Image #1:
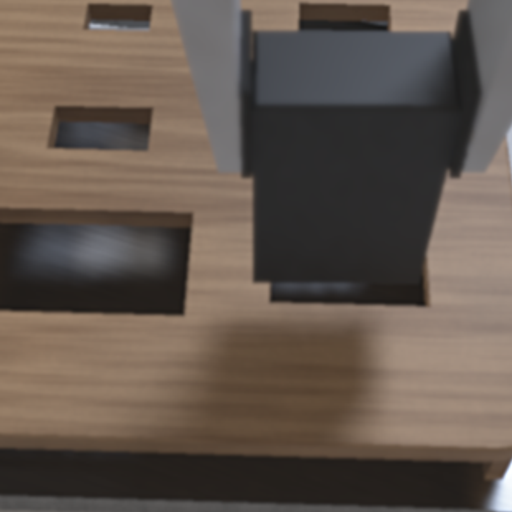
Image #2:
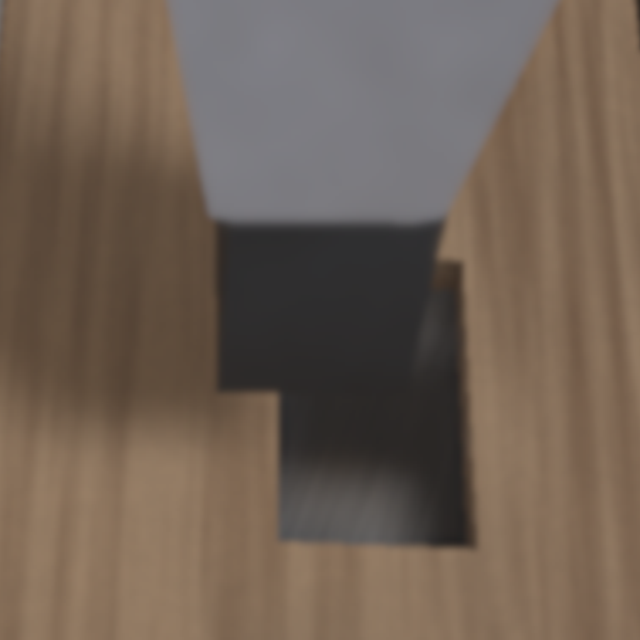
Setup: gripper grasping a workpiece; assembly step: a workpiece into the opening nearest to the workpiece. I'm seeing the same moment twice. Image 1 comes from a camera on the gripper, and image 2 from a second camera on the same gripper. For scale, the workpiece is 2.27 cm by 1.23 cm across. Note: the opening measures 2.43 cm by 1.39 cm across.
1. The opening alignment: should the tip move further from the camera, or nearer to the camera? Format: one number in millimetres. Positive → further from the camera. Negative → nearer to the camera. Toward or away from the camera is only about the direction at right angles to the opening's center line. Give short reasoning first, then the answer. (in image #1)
Image #1: tip at (334, 248), opening at (349, 266)
Image #2: tip at (305, 253), opening at (374, 394)
Let g be the gap along the axis, d the offset away from image #1's camera, and s the offset to the right in image #1
s ≈ -2.5 mm
In image #1 it looks 2.2 mm out along the axis: 0.57 g + 0.82 d + 0.01 s = 2.2
In image #2 it looks -6.5 mm across the axis (right is positive): 1.0 d + 0.09 s = -6.5
Solving: g = 12.9 mm, d = -6.3 mm
Answer: 6.3
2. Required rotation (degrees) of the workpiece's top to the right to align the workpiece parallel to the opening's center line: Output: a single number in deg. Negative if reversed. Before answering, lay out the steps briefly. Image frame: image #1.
Tip at (334, 248)
30 mm back along its center line: (351, 98)
If it were straight, that would be at (349, 98)
The difference has a component of 1.9 px to the right
At about 8.74 px/mm, that's 1.9 / 8.74 = 0.2 mm
Its top leans asin(0.2 / 30) = 0° that way
Answer: 0
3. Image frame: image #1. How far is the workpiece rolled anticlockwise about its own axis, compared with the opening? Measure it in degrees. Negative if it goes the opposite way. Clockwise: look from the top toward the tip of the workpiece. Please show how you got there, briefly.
Across its tip, its midline runs from (256, 248) to (411, 249)
Matched to the opening, that would run from (257, 246) to (411, 251)
So it's rolled about 2° anticlockwise
Answer: 2
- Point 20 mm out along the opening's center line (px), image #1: (359, 185)
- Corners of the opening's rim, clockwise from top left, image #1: (271, 228), (425, 232), (430, 307), (269, 302)
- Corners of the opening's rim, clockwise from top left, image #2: (279, 253), (463, 260), (477, 549), (277, 541)
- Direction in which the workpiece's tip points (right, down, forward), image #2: [-0.01, 0.52, 0.85]
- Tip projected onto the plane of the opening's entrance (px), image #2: (291, 354)
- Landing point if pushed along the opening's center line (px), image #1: (328, 299)
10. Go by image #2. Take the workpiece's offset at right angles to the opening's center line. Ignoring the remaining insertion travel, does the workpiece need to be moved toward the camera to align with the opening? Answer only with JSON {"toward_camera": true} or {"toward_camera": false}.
{"toward_camera": true}
